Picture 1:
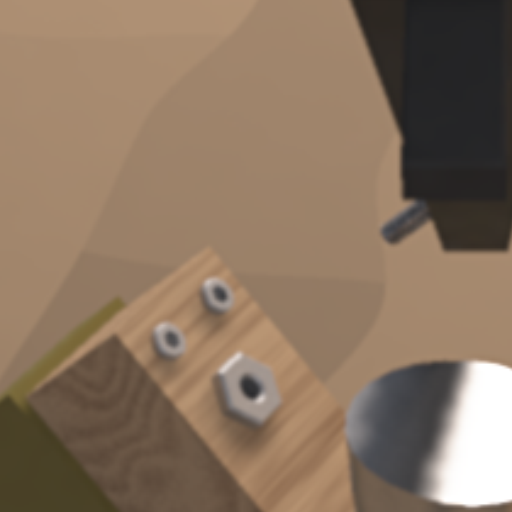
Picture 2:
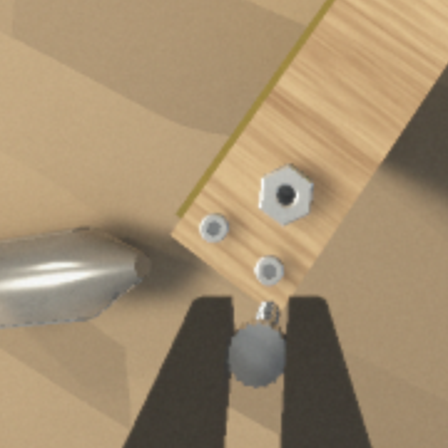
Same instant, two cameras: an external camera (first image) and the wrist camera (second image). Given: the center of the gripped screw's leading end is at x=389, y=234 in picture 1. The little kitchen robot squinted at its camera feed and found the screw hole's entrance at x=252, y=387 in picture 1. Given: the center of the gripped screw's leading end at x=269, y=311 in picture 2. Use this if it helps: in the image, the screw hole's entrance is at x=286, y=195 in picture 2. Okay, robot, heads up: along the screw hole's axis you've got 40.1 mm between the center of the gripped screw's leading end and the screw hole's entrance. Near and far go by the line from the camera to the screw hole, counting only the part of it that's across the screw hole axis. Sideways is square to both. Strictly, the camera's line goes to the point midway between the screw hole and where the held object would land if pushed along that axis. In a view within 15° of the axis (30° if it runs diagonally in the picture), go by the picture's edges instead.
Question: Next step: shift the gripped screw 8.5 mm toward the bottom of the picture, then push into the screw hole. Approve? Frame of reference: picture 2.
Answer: No. That move goes the wrong way. Shift the gripped screw 8.5 mm toward the top of the picture. Then push it straight in.
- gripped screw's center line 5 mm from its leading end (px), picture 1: x=415, y=216
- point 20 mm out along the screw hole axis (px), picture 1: x=345, y=326
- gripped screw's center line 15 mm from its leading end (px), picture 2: x=259, y=347
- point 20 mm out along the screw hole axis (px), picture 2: x=279, y=217
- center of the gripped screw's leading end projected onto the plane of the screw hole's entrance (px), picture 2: x=284, y=248
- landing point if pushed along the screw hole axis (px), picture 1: x=198, y=365
